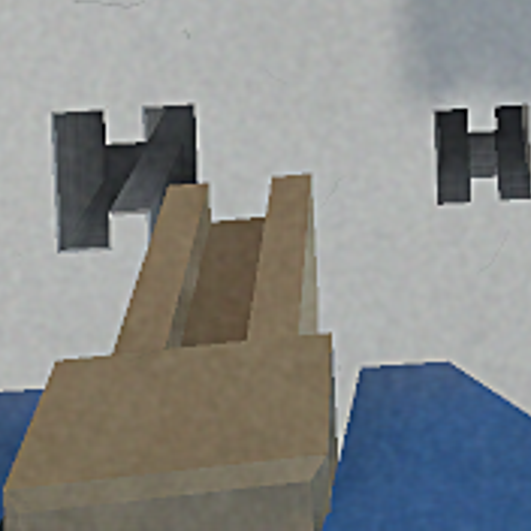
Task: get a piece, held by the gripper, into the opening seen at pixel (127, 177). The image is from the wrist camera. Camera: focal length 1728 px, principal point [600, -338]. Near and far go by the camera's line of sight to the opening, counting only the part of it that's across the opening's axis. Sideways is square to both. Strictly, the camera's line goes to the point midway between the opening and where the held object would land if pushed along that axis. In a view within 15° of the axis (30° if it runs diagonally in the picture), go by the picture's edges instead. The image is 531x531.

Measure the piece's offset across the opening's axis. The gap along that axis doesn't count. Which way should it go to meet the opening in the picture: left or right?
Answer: Left

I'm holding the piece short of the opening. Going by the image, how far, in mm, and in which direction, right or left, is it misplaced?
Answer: 13.7 mm, right

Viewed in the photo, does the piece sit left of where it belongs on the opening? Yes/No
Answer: No

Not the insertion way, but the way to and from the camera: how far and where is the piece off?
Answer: 6.5 mm too close to the camera

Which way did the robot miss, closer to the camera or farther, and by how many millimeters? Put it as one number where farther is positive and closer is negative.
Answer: -6.5 mm

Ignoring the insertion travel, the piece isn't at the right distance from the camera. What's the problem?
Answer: It's too close to the camera.

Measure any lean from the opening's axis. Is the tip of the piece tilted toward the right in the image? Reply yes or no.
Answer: no

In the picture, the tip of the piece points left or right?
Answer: left
